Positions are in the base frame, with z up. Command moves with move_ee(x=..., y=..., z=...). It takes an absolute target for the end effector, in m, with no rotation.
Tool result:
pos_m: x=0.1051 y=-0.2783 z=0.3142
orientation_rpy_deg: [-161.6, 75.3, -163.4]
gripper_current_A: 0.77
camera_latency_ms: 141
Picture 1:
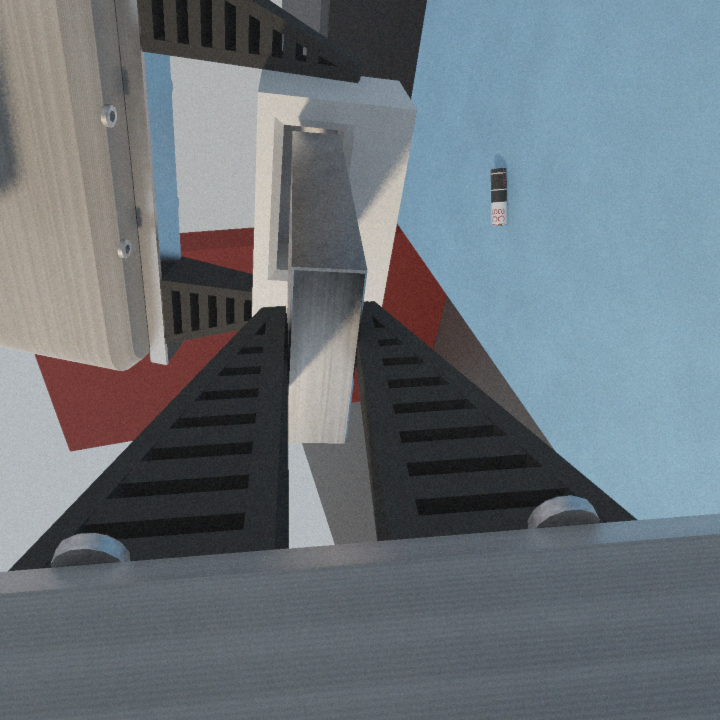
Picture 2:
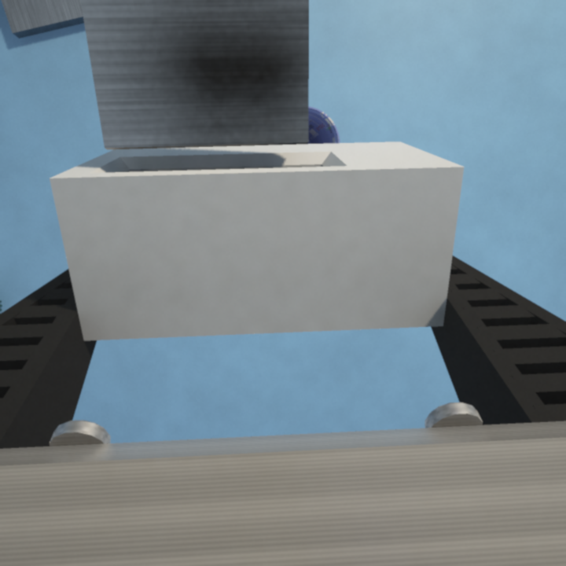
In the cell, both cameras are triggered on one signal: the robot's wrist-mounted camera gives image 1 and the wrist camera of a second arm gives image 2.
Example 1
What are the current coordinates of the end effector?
x=0.1051 y=-0.2783 z=0.3142
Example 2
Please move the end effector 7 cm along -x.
move_ee(x=0.0351, y=-0.2783, z=0.3142)
